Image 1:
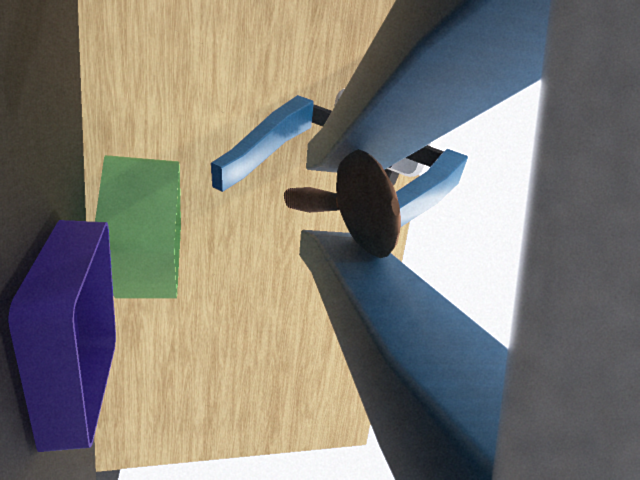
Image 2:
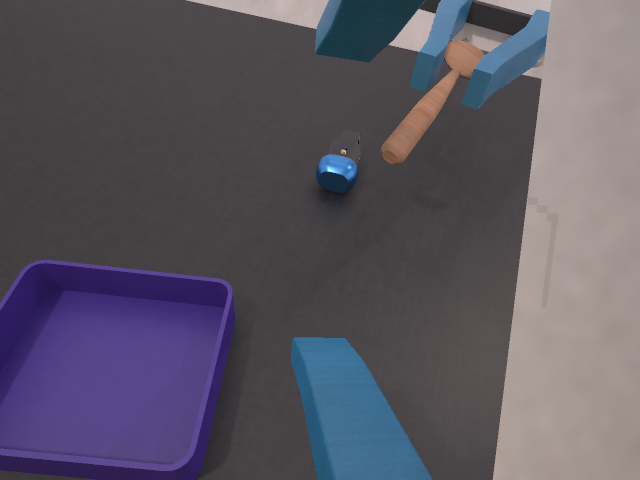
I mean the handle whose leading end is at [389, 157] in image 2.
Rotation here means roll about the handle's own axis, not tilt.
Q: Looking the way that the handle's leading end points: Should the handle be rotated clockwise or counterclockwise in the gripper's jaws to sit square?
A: clockwise
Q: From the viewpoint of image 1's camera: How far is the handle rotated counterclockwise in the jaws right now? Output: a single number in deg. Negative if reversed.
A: 18
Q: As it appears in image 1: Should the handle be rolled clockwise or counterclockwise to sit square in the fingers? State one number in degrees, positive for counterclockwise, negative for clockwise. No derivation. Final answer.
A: -18
